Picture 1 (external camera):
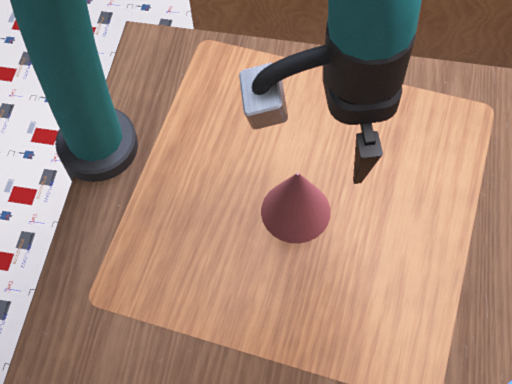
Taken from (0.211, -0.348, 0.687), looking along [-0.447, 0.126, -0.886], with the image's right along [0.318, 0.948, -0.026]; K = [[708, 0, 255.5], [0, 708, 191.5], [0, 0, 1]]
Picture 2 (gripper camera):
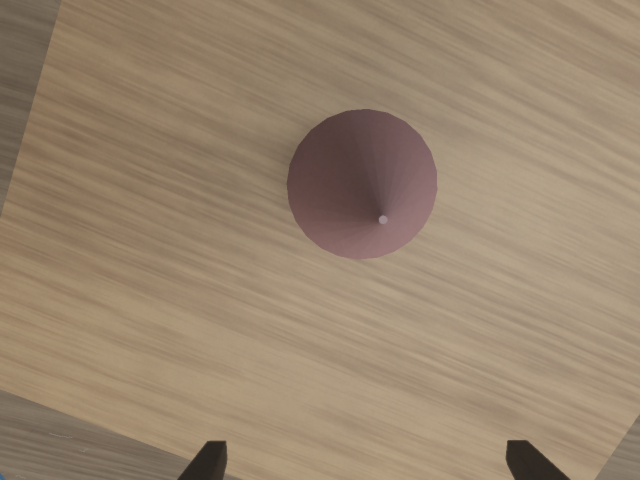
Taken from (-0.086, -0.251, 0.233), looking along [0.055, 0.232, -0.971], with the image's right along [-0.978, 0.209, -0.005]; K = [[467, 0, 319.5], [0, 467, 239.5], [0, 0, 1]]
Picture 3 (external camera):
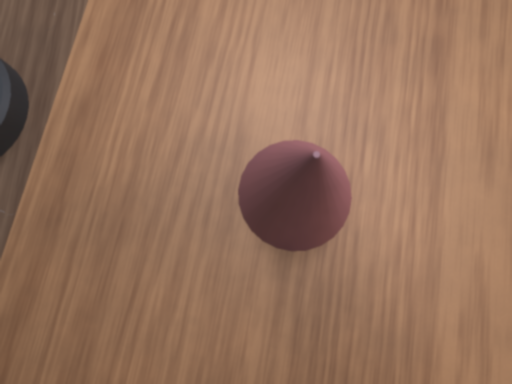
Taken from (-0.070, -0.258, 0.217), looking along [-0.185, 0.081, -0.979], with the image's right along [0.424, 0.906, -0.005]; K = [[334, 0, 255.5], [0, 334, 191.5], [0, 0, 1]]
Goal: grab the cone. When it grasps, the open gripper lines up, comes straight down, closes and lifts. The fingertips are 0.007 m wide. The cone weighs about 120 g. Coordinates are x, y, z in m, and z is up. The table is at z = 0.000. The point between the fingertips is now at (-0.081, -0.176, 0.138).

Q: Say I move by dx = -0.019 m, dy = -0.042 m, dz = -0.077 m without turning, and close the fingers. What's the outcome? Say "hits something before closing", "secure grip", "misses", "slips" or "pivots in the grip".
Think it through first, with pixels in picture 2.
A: Open fingertips: (288, 208) and (465, 207)
Their height above the table: 0.061 m
Way in: clear.
The fingers overlap it by 0.023 m from their tips.
Width at the pads: 0.022 m
Once gripped, the pads press on it about 25° from head-on.
Weight: about 120 g
Center of mass: (365, 193), 0.000 m horizontally from the middle of where it's gripped
The pads can hold that.
Answer: secure grip

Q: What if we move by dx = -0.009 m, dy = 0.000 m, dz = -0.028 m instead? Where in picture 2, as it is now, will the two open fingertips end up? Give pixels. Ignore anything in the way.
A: (277, 380) and (502, 379)

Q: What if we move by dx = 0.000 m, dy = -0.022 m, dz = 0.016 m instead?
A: (181, 411) and (525, 410)

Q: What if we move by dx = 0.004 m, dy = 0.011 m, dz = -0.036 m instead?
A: (247, 405) and (455, 405)

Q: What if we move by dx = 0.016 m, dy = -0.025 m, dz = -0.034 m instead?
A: (175, 310) and (397, 309)

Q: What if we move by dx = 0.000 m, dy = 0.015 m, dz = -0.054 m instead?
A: (267, 383) and (453, 382)

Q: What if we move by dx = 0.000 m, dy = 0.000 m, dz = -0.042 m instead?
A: (252, 362) and (456, 362)
